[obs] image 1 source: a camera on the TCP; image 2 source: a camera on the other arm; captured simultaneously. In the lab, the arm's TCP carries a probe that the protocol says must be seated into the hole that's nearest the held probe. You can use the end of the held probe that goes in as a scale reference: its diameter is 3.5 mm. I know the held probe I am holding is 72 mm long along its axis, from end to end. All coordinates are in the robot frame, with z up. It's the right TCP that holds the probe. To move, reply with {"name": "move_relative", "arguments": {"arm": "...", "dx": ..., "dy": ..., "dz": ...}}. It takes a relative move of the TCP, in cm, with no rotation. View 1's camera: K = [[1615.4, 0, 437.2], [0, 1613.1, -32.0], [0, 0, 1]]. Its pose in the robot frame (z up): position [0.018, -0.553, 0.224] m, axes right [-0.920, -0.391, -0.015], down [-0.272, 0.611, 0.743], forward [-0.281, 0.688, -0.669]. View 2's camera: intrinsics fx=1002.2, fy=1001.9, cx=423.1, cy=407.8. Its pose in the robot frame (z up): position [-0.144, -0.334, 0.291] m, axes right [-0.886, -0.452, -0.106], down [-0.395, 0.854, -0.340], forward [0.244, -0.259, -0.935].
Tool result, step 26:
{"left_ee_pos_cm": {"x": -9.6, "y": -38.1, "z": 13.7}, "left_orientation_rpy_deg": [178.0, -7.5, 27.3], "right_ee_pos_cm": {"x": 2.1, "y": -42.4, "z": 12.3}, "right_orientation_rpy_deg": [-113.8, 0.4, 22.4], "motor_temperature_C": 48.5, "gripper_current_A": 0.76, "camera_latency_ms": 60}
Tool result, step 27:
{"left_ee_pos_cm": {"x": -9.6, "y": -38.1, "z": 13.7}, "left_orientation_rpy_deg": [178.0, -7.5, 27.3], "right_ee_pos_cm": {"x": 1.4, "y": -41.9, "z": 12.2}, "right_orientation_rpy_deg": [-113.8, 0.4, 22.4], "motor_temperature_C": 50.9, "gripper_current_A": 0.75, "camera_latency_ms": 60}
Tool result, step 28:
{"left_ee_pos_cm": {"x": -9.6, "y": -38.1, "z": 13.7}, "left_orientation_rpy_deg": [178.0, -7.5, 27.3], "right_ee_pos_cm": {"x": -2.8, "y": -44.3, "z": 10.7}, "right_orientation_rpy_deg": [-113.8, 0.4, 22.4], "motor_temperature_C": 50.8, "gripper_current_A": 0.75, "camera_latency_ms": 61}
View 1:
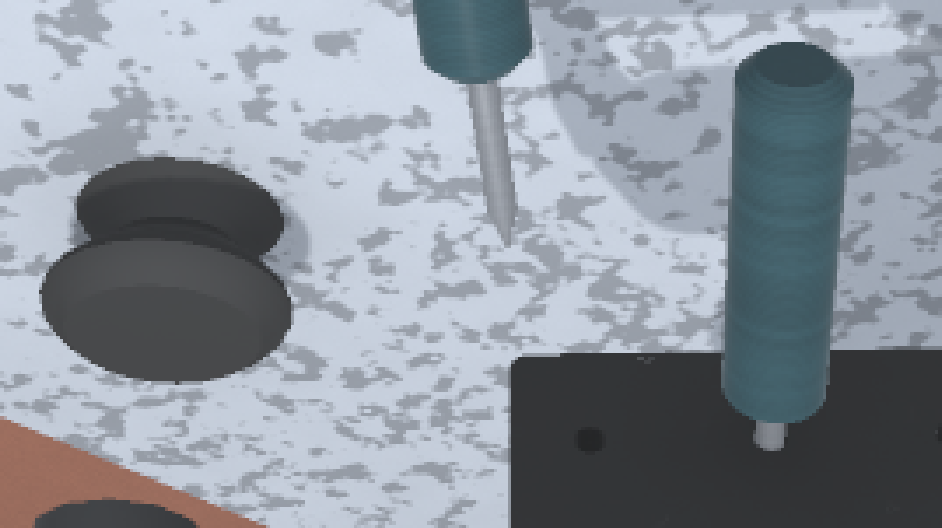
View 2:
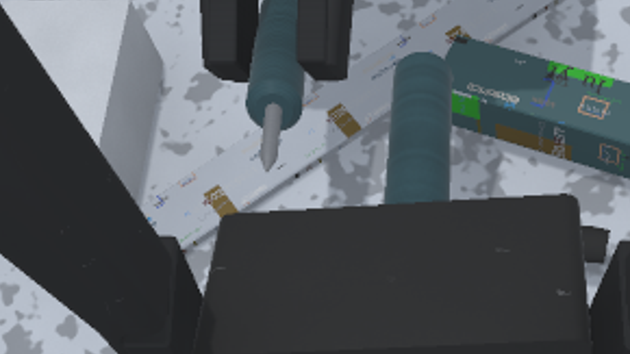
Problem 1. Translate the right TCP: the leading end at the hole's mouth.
{"name": "move_relative", "arguments": {"arm": "right", "dx": -2.1, "dy": 2.1, "dz": 1.0}}

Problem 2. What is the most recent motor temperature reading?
50.8 C

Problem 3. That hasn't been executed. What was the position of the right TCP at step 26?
{"x": 2.1, "y": -42.4, "z": 12.3}
